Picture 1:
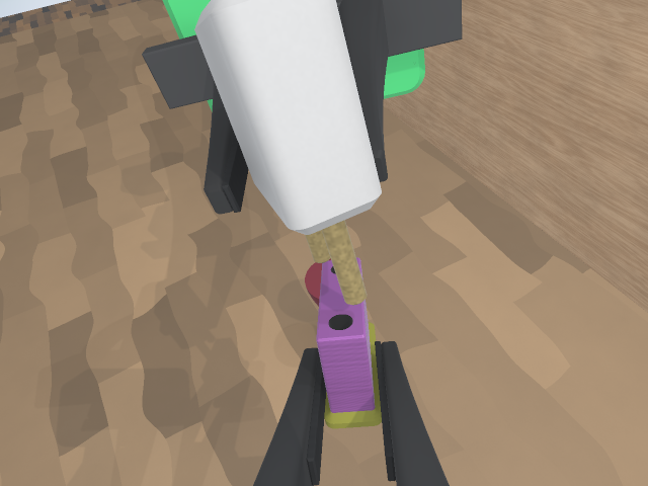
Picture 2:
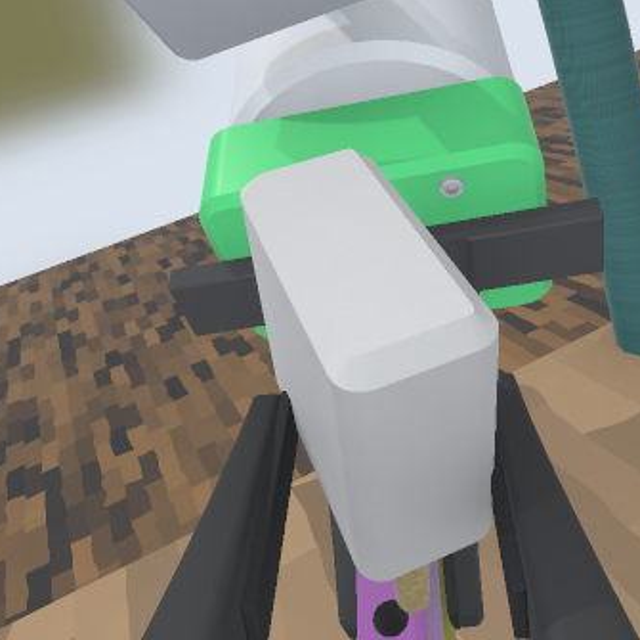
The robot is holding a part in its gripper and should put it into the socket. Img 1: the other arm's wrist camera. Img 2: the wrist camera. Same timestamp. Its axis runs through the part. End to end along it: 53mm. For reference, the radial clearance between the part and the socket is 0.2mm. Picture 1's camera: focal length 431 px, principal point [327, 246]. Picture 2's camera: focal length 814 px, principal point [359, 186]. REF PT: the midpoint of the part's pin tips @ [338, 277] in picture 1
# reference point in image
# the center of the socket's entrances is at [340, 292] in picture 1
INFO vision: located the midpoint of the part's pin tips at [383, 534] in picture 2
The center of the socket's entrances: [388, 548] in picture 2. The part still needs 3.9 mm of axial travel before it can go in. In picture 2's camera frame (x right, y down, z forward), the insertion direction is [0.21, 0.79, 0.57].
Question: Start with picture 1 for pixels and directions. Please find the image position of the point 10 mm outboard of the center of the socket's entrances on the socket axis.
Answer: [334, 252]

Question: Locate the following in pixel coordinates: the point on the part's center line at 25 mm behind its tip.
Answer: [301, 164]

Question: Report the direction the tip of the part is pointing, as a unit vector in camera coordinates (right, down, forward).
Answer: [0.28, 0.84, 0.46]

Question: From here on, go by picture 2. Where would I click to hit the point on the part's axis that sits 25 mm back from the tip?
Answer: [371, 416]

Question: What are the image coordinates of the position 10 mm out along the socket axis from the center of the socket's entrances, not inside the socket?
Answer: [373, 508]

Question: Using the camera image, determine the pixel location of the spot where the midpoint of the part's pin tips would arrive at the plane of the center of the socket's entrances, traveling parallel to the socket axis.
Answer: [388, 549]

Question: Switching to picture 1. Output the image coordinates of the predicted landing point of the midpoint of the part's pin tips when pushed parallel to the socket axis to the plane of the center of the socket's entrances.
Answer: [340, 292]

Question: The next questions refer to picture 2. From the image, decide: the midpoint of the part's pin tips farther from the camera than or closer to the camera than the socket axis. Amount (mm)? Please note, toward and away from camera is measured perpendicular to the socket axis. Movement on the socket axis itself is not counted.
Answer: 0.1 mm closer

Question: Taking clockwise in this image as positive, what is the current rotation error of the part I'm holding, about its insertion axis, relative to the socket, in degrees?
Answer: -22.0°

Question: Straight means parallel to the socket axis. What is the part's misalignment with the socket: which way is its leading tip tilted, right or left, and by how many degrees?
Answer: Left, 7.6 degrees

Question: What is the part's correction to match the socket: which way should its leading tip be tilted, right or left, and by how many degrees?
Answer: Right, 7.6 degrees

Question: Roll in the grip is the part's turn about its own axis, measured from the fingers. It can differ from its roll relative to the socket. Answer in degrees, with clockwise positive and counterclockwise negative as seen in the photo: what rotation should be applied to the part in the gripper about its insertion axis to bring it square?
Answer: +21.9°

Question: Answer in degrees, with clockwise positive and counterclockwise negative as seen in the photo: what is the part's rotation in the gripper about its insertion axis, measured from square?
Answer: -21.9°

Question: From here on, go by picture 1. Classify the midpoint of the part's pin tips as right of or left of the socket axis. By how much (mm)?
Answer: 0.0 mm
